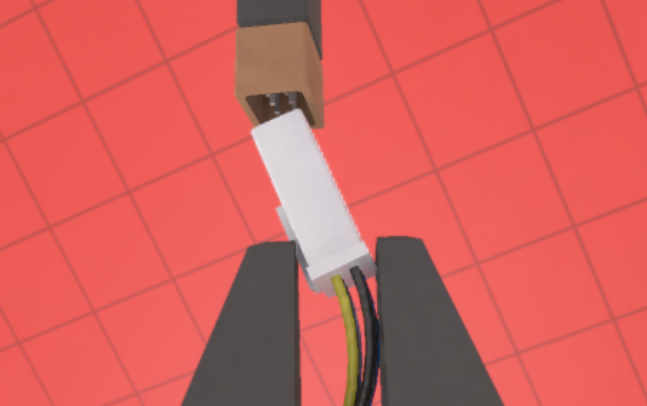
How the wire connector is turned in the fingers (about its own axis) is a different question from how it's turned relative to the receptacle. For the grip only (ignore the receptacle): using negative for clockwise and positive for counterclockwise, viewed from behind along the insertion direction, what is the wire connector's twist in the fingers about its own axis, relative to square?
10°

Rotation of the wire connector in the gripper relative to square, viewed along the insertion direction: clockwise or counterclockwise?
Counterclockwise

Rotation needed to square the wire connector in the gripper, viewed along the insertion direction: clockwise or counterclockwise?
Clockwise

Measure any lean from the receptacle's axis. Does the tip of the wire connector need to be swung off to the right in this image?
Yes.

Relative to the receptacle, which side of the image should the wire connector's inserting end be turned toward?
Right

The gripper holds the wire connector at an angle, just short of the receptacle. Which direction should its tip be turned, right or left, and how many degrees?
Right, 21 degrees

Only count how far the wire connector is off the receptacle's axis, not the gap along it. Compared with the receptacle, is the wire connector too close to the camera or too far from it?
Too far

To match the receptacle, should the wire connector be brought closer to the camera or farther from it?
Closer
